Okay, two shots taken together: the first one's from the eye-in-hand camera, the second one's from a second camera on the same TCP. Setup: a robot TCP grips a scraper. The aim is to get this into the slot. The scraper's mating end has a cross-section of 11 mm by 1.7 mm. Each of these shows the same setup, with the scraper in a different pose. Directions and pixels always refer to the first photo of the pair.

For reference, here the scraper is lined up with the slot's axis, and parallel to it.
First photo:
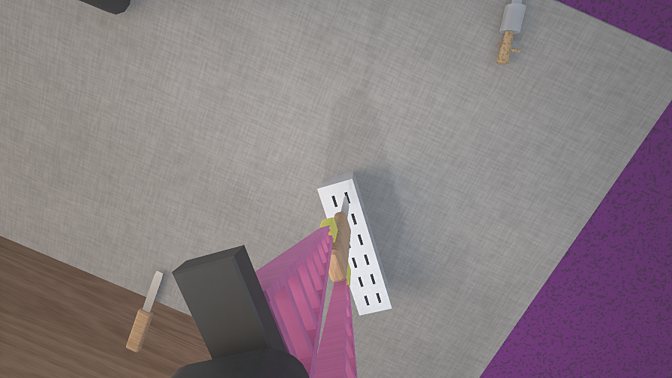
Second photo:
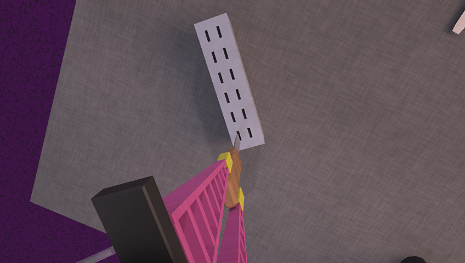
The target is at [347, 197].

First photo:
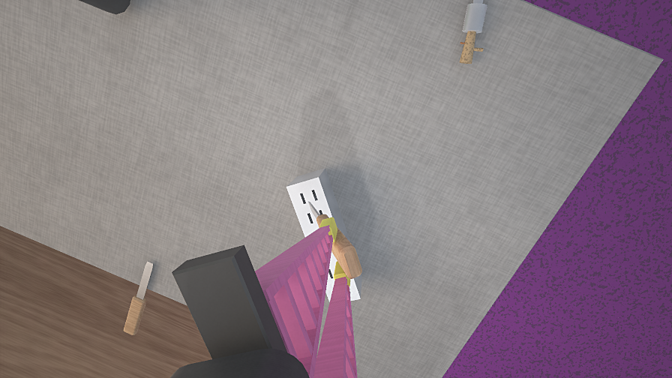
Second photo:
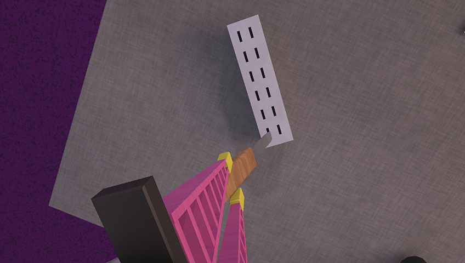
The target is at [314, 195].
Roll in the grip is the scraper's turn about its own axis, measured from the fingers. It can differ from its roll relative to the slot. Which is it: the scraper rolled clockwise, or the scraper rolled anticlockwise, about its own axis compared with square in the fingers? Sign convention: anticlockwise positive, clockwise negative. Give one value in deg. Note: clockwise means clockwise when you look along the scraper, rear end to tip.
1

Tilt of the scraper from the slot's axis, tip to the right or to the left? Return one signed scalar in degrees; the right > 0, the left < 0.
-21

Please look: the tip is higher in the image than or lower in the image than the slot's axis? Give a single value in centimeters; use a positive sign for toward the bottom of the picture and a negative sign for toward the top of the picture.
0.3

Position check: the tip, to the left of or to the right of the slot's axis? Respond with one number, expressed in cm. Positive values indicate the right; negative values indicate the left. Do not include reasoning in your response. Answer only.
0.0

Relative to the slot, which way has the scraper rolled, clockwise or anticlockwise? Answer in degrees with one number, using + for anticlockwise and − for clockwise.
0
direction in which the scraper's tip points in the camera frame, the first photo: [-0.25, -0.18, 0.95]

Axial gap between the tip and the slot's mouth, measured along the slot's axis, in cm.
Unclear at this size: about 0.1 to 3.3 cm. A closer look would help.

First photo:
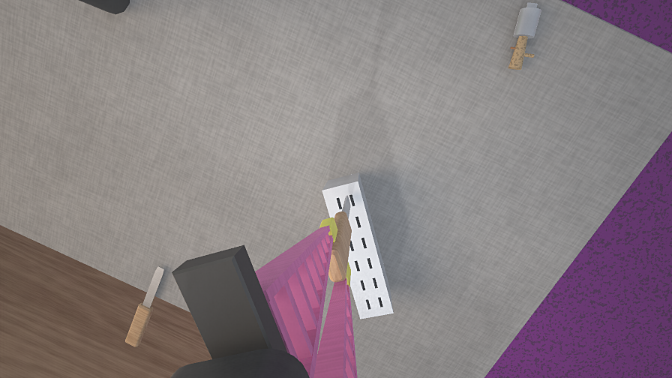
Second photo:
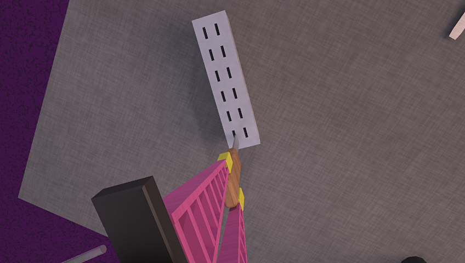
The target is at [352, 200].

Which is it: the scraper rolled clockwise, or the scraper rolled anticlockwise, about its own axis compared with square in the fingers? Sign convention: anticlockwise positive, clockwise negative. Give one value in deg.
0

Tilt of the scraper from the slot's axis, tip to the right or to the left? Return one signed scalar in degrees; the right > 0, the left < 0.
0

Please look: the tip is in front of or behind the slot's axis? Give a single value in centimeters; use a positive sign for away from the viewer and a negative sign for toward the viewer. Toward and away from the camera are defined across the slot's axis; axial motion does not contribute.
-0.1

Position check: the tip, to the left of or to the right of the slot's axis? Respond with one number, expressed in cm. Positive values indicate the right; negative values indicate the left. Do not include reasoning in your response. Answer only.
-0.4

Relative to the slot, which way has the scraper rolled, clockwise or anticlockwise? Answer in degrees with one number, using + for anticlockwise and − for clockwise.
2
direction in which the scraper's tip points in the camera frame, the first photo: [0.10, -0.24, 0.97]

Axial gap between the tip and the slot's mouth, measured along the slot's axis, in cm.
Unclear at this size: about 0 to 1 cm. A closer look would help.

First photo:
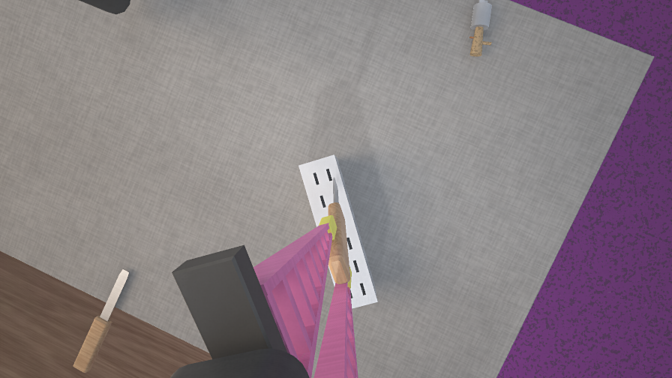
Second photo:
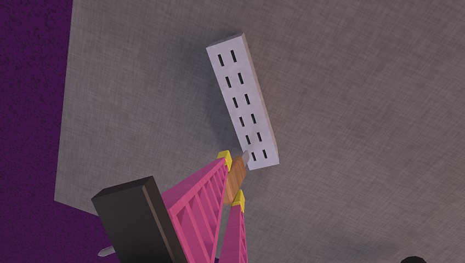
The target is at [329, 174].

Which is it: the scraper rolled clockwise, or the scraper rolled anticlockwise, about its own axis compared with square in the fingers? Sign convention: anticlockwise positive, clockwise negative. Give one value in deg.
0

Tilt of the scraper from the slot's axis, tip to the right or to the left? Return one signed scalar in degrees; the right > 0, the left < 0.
-5

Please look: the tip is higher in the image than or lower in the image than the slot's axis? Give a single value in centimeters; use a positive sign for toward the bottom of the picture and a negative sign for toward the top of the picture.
0.6

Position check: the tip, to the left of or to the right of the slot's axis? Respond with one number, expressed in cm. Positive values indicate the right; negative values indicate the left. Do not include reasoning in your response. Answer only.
0.6

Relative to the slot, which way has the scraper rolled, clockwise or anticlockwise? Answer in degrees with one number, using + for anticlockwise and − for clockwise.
0
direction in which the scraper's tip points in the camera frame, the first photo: [-0.02, -0.38, 0.92]
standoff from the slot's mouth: 0.3 cm
